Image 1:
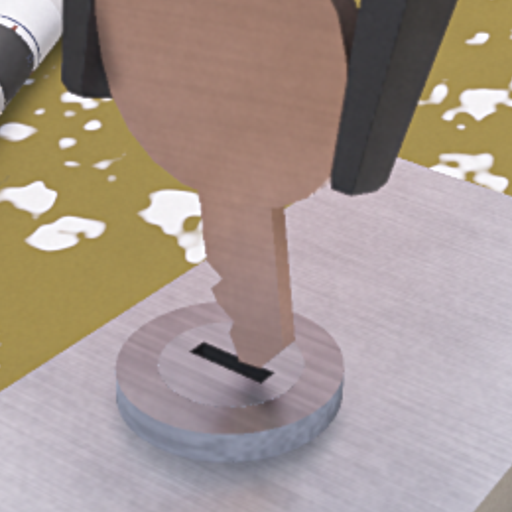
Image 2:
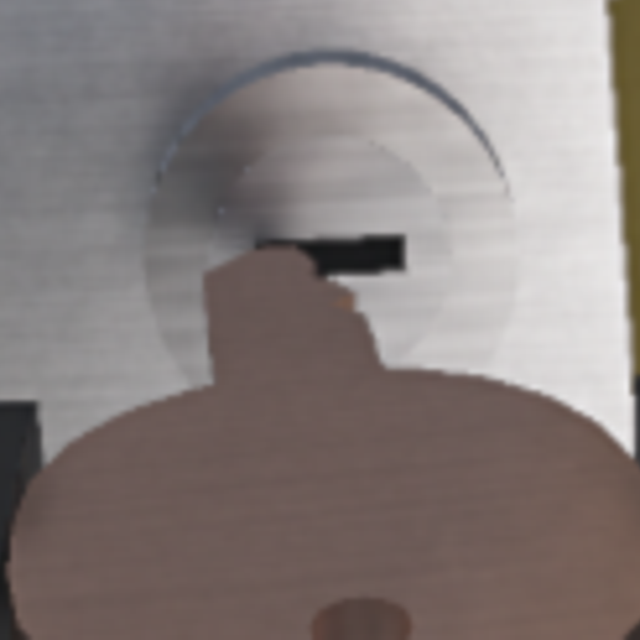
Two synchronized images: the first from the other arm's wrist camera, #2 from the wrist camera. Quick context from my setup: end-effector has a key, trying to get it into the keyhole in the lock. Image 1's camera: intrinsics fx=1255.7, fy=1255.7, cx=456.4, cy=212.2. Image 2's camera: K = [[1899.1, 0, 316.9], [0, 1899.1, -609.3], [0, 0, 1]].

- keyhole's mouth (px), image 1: [231, 362]
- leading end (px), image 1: [256, 359]
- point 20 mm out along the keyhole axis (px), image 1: [234, 190]
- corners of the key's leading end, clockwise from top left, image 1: [239, 361], [251, 352], [272, 358], [260, 367]
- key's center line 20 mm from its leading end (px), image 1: [238, 177]
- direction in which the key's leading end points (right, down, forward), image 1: [0.01, 0.90, 0.43]
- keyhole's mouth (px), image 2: [331, 256]
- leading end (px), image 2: [272, 264]
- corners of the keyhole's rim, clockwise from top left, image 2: [255, 241], [404, 232], [407, 272], [257, 281]
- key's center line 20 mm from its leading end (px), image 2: [307, 420]
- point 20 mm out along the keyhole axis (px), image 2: [327, 413]
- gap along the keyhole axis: 2.2 mm
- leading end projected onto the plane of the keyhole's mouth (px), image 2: [274, 249]
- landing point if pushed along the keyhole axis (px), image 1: [255, 377]
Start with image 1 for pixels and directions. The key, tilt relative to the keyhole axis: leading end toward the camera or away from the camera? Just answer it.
toward
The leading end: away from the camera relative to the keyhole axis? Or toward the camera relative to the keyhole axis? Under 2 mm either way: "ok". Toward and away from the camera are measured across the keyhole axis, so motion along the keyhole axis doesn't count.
toward
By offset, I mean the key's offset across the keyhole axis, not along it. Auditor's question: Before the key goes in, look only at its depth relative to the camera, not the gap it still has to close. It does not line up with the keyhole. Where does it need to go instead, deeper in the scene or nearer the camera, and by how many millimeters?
Deeper in the scene, 2.6 mm
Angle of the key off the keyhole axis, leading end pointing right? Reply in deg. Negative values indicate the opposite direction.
6
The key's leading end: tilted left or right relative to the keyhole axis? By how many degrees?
6 degrees right
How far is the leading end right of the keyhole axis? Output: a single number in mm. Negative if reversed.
2.4
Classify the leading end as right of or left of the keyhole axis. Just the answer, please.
right
